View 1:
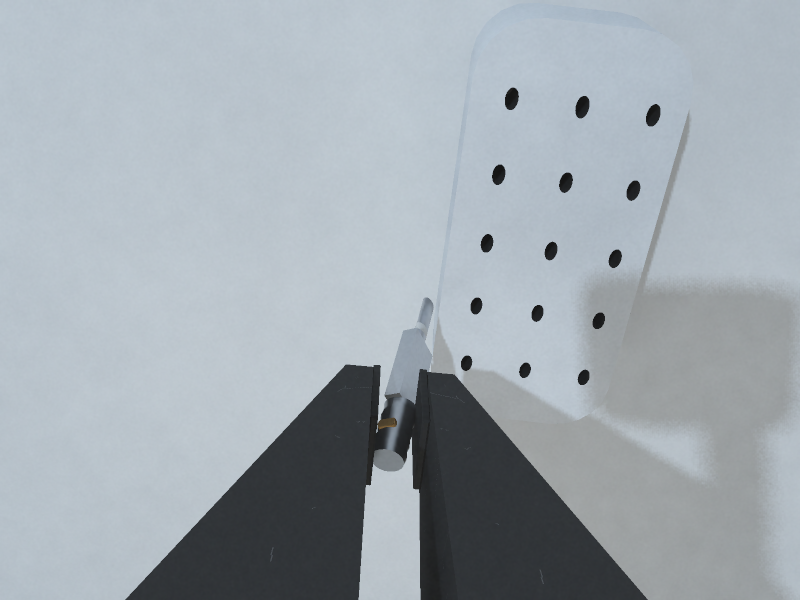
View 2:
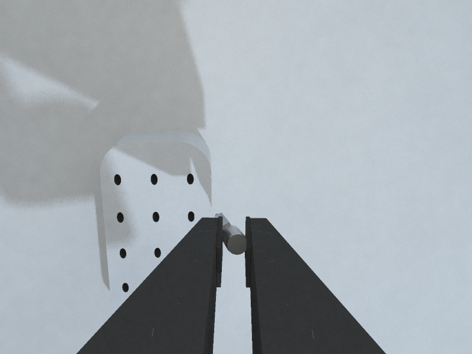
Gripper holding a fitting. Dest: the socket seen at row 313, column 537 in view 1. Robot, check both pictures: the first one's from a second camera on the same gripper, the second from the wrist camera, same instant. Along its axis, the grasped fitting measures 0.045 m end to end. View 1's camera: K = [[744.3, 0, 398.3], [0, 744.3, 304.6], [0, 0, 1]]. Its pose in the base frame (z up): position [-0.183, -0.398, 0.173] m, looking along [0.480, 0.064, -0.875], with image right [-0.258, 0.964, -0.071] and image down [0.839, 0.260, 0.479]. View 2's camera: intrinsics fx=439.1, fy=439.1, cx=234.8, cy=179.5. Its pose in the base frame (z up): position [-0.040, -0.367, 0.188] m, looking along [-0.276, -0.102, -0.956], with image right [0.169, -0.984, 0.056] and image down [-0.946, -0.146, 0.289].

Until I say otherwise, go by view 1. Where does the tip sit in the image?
(428,303)

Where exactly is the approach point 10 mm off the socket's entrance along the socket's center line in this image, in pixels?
(541,335)

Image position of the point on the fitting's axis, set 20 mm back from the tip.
(412,364)

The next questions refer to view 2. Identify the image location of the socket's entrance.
(155,217)

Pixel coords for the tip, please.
(218,217)

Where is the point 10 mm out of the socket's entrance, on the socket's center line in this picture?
(152,226)

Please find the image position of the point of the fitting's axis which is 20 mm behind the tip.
(225,227)

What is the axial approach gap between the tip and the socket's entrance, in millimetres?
1.6

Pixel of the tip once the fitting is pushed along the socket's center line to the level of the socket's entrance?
(218,216)

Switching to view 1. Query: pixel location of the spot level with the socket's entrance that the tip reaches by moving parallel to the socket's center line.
(428,300)

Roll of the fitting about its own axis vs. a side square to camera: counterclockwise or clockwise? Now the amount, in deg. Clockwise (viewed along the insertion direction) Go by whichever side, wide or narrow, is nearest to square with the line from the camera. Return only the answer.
34° counterclockwise

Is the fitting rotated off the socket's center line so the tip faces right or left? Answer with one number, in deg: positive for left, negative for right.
-8

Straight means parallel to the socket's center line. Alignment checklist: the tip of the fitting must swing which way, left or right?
left

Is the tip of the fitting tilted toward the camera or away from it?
toward

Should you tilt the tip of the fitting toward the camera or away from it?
away

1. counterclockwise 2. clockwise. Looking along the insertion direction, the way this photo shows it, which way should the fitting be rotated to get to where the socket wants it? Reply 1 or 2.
2

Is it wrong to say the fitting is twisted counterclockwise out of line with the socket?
No

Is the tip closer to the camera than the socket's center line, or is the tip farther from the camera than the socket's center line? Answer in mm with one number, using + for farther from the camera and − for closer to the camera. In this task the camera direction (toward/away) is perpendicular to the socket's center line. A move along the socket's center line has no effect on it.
-5.1

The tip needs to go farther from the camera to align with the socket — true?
Yes

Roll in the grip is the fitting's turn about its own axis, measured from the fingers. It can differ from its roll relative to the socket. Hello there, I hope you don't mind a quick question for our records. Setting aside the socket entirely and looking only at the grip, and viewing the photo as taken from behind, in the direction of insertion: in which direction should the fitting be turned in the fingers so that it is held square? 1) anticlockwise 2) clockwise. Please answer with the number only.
2

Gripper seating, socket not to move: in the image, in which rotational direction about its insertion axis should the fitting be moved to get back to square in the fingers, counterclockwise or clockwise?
Clockwise
